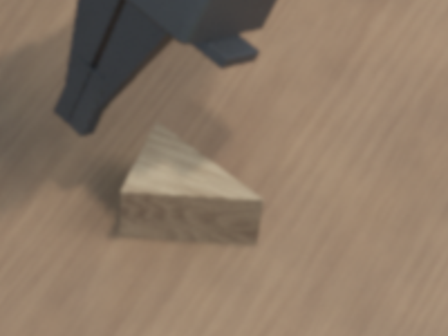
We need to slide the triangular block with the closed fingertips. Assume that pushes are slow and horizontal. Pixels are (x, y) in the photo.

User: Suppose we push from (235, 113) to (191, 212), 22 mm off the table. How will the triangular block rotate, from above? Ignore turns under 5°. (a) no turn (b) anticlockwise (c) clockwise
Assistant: c
